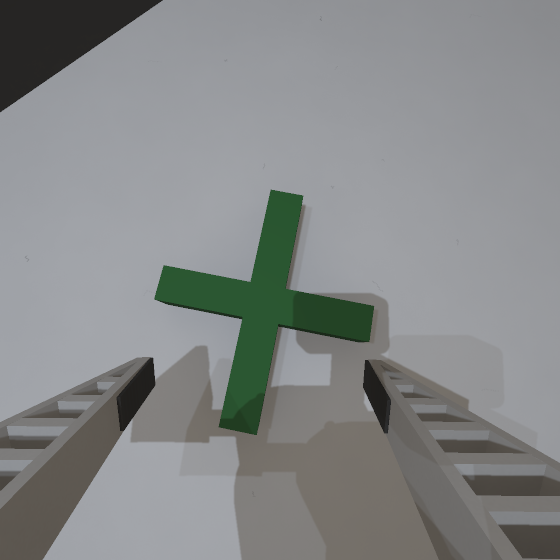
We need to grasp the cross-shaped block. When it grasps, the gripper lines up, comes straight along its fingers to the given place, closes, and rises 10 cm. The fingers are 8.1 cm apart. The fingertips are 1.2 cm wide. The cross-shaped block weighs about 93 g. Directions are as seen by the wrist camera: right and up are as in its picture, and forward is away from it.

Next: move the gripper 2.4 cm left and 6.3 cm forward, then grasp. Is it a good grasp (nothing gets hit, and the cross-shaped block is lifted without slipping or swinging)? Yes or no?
Yes

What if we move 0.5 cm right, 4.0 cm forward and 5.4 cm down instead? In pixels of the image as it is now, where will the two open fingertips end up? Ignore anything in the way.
[194, 453] and [352, 455]

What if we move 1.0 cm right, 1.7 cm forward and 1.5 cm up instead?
[192, 326] and [376, 328]

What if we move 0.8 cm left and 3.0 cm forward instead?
[162, 353] and [331, 355]

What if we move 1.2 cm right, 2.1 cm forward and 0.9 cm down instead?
[199, 376] and [378, 378]

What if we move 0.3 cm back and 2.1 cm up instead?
[151, 316] and [365, 319]

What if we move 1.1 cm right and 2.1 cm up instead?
[183, 318] and [392, 320]
